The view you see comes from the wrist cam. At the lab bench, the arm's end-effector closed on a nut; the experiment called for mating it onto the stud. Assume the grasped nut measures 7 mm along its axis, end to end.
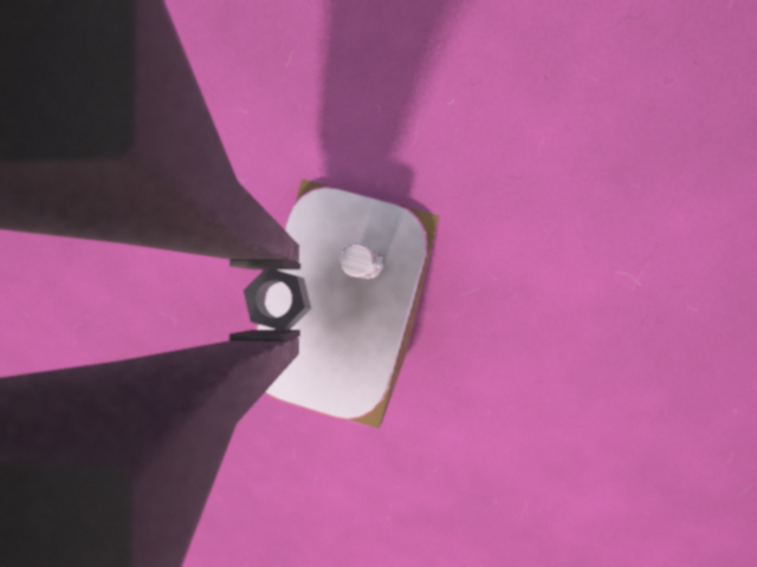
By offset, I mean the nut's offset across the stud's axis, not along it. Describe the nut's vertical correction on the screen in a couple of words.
Move it up
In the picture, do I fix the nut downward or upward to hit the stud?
Fix it upward in the picture.
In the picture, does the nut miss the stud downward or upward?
It misses downward in the picture.
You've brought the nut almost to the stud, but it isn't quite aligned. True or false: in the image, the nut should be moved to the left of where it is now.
False
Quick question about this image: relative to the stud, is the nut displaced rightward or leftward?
It's displaced leftward.
